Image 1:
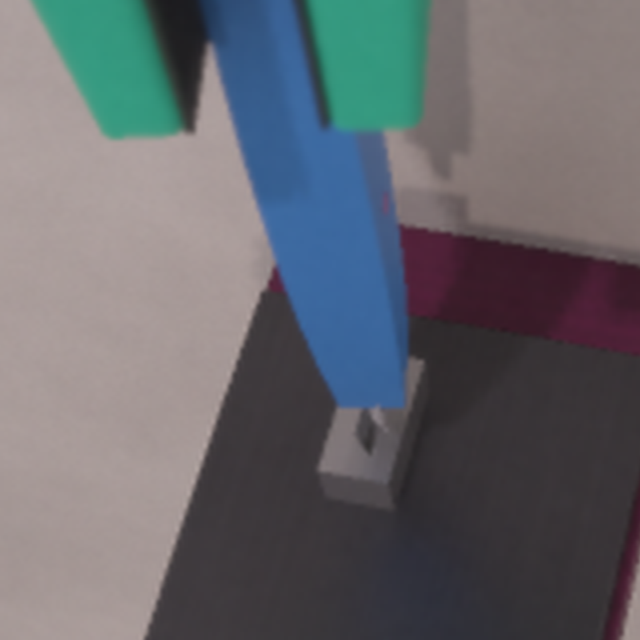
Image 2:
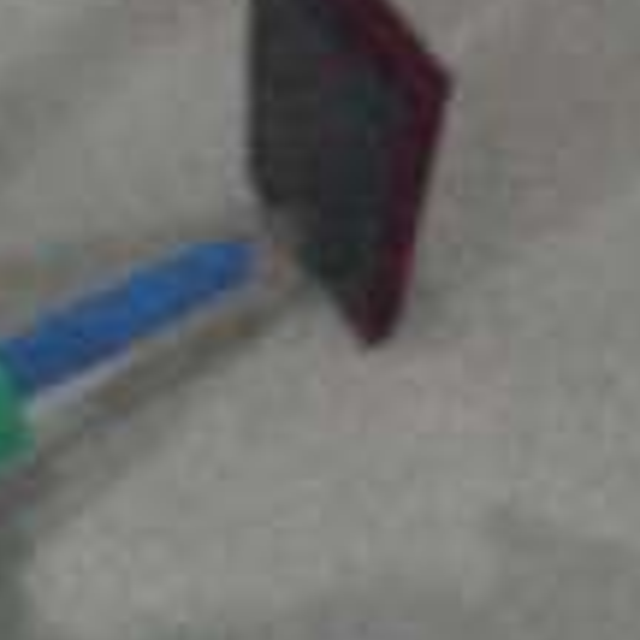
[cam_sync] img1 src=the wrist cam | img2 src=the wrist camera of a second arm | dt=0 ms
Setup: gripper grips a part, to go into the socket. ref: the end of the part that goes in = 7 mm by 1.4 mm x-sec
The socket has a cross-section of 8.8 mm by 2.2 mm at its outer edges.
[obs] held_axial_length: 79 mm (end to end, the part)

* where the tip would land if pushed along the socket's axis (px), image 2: (281, 235)
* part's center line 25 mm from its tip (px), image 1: (344, 254)
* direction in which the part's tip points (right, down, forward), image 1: [0.01, 0.35, 0.94]
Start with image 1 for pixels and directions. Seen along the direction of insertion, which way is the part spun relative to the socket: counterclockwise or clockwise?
It's spun counterclockwise.
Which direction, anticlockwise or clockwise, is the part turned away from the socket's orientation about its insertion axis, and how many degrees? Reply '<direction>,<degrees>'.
anticlockwise,12
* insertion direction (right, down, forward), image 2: [0.87, -0.44, 0.23]
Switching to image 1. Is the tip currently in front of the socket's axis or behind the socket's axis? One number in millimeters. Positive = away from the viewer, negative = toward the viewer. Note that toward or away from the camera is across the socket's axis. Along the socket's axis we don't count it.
-1
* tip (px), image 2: (266, 243)
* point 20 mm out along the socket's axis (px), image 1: (345, 302)
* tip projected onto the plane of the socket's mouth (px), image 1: (385, 417)
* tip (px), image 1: (381, 399)
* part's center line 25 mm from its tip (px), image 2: (155, 299)
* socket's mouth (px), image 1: (371, 414)
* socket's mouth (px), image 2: (285, 240)
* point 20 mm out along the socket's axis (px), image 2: (197, 285)
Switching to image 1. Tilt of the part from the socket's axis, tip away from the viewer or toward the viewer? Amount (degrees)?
1 degree away
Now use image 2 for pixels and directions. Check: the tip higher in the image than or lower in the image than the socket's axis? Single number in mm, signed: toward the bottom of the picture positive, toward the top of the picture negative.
-1
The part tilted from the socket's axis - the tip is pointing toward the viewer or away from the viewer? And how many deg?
1 degree away
